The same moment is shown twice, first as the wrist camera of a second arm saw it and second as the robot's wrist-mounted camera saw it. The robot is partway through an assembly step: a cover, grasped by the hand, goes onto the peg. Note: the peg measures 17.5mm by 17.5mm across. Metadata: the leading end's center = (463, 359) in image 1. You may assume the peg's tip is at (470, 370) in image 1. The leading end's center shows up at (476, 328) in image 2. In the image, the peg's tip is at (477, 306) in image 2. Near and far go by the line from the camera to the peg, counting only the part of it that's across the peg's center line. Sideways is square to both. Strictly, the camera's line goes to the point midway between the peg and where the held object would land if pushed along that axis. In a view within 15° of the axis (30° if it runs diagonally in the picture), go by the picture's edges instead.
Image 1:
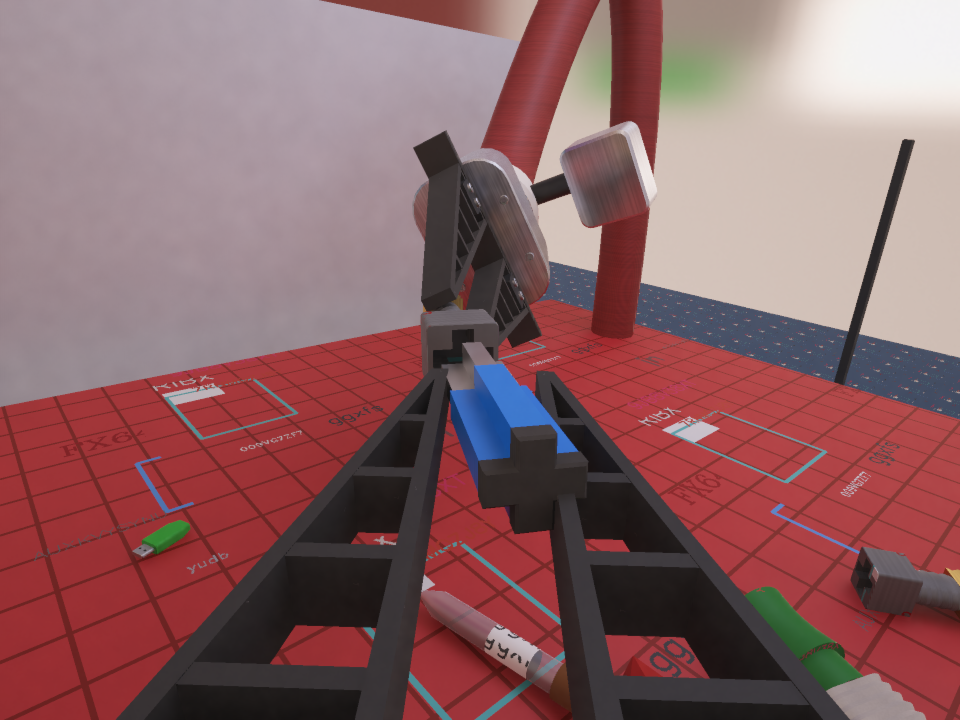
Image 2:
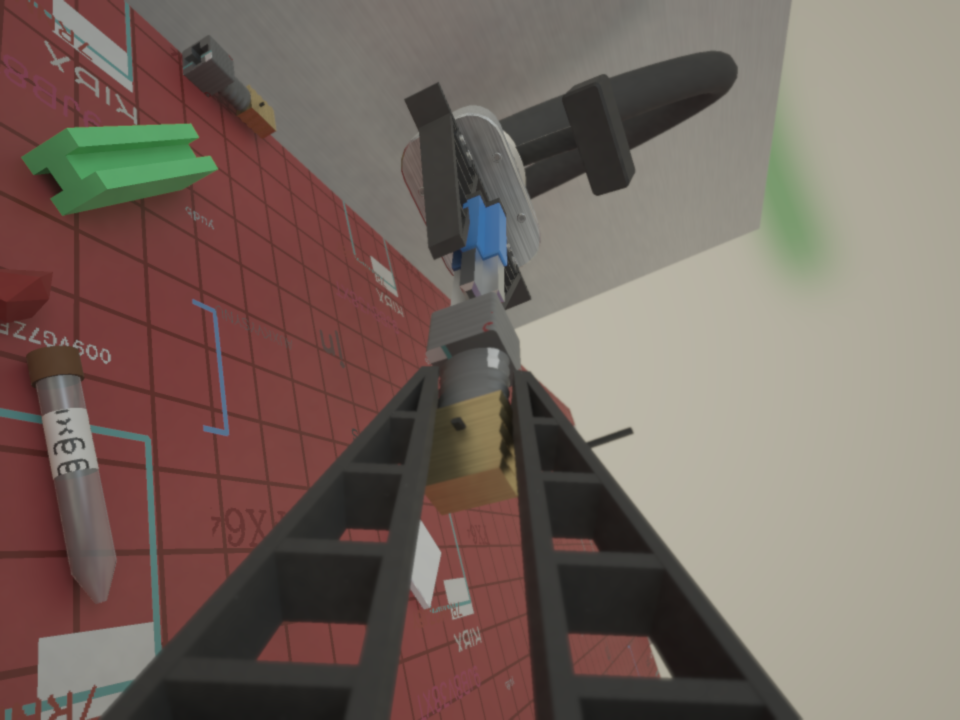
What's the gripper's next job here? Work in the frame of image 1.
It's lined up and straight, so guide it straight on.

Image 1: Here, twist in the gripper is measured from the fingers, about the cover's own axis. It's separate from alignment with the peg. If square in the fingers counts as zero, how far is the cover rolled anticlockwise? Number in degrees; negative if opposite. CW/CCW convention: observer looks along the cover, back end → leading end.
26
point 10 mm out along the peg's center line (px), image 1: (465, 360)
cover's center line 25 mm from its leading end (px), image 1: (451, 338)
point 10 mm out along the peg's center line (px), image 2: (476, 324)
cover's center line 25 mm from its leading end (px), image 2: (473, 380)
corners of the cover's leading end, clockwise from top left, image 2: (429, 313), (495, 289), (521, 343), (459, 362)
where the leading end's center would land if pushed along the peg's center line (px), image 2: (477, 307)
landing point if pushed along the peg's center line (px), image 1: (469, 370)
